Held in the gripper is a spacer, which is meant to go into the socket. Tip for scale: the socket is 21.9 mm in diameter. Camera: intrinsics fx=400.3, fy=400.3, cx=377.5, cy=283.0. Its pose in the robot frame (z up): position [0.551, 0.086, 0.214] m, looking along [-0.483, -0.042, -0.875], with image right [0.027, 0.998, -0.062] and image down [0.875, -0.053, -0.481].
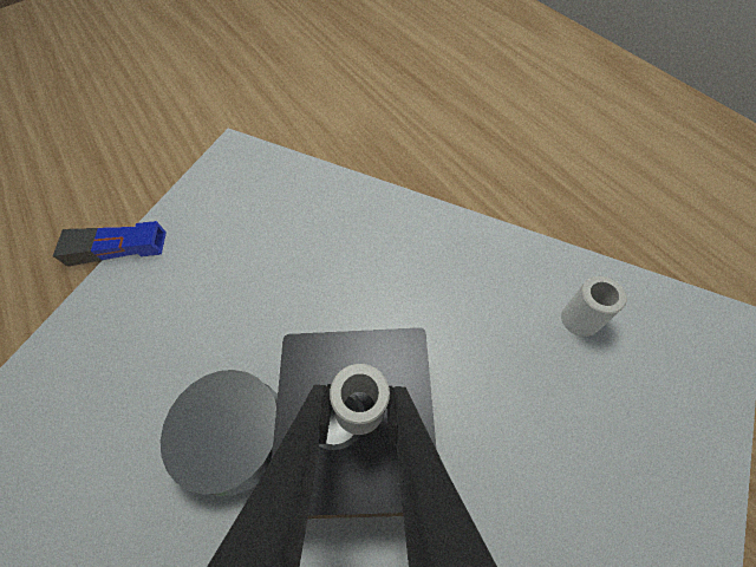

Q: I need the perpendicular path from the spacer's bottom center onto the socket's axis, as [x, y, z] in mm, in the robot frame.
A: [2.2, -11.2, 0.0]
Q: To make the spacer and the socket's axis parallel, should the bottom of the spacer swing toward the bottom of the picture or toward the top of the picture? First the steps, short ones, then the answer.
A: Bottom at (359, 408)
30 mm back along its center line: (359, 393)
If it were straight, that would be at (350, 390)
The difference has a component of 2.8 px toward the bottom of the picture
At about 2.84 px/mm, that's 2.8 / 2.84 = 1.0 mm
Its top leans asin(1.0 / 30) = 2° that way, so its bottom points toward the top of the picture
Final answer: Down
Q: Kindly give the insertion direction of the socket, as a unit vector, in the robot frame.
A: [0.00, 0.00, -1.00]
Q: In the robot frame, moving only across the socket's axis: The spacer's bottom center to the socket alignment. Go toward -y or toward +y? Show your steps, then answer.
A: Move to the right ≈ -11.1 mm, along [0.03, 1.00, 0.00]
Move toward the bottom of the picture ≈ 2.5 mm, along [1.00, -0.03, 0.00]
y: -11.1 × 1.0 + 2.5 × -0.03 = -11.2 mm
Final answer: -y
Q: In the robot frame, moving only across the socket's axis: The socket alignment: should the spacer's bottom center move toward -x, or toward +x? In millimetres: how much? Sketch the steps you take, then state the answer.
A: Move to the right ≈ -11.1 mm, along [0.03, 1.00, 0.00]
Move toward the bottom of the picture ≈ 2.5 mm, along [1.00, -0.03, 0.00]
x: -11.1 × 0.03 + 2.5 × 1.0 = 2.2 mm
Final answer: +x, 2.2 mm
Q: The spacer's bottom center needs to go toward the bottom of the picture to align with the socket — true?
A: Yes
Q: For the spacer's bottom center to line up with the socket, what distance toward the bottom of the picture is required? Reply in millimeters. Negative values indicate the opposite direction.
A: 2.5
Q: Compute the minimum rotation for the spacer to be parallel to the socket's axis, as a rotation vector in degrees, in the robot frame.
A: [6, -2, 0]
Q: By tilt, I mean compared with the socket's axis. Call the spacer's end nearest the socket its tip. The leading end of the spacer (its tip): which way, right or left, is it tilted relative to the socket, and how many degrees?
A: Left, 6°
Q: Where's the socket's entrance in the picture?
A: (335, 417)
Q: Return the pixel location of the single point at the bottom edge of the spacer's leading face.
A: (358, 434)
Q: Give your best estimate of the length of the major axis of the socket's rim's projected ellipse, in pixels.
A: 53 px
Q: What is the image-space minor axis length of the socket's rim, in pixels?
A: 49 px
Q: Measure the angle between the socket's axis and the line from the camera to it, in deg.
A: 14°
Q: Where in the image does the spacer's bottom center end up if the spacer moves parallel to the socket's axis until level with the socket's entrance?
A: (360, 411)
